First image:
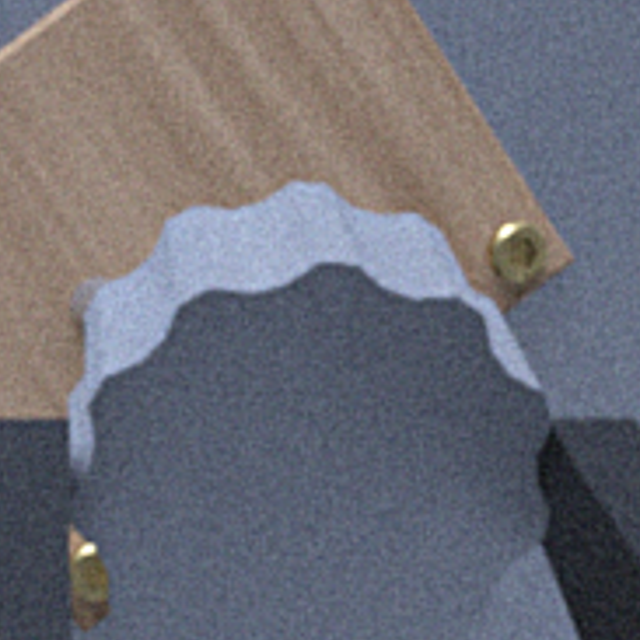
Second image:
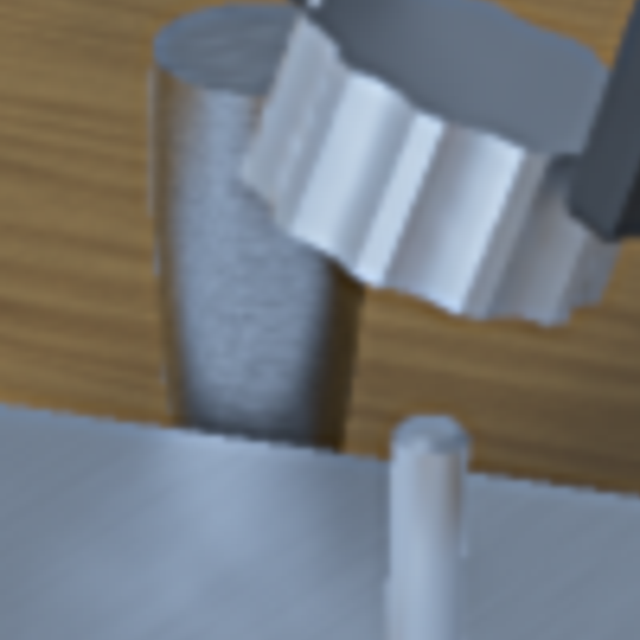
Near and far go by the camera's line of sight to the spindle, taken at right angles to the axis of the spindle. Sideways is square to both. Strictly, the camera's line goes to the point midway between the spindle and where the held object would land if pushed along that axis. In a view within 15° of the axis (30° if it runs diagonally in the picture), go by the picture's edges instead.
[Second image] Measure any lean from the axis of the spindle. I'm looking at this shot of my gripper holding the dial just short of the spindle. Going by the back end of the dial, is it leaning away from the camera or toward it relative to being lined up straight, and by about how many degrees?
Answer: Away from the camera, 3.9°
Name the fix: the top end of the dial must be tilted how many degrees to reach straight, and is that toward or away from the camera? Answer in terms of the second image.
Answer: 3.9 degrees toward the camera
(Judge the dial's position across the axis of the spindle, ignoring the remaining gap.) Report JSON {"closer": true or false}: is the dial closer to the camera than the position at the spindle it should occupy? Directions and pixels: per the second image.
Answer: {"closer": false}
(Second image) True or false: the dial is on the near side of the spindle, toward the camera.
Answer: False
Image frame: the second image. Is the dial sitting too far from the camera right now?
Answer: Yes
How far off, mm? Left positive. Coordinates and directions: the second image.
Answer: 1.4 mm
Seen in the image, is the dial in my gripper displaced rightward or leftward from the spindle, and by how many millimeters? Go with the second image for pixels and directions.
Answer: Leftward, 1.4 mm
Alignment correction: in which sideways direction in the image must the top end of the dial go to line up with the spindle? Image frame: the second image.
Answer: Left
